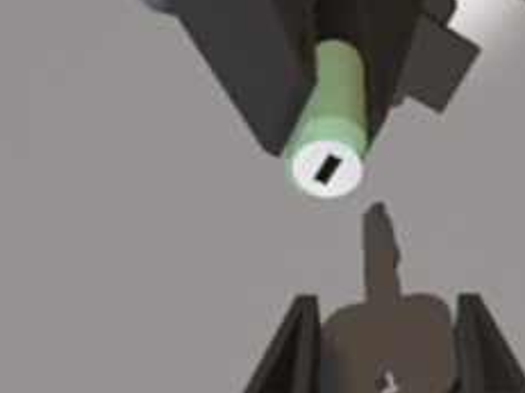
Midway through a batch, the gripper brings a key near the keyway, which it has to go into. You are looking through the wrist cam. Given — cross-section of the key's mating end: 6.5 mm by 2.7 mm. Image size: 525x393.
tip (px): [380, 207]
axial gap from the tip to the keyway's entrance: 3.7 mm
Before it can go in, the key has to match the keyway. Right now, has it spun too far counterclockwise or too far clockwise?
clockwise
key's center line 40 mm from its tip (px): [389, 379]
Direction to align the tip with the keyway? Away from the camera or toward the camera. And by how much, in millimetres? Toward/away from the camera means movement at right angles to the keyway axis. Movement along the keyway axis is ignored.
toward, 6.0 mm
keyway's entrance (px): [327, 169]
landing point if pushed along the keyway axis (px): [379, 194]
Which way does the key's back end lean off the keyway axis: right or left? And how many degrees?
0°
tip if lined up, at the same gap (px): [327, 182]
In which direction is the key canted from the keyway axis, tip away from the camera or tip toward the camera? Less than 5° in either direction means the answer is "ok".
ok
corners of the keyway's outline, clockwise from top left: [329, 152], [343, 159], [326, 186], [311, 179]
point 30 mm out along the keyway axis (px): [327, 290]
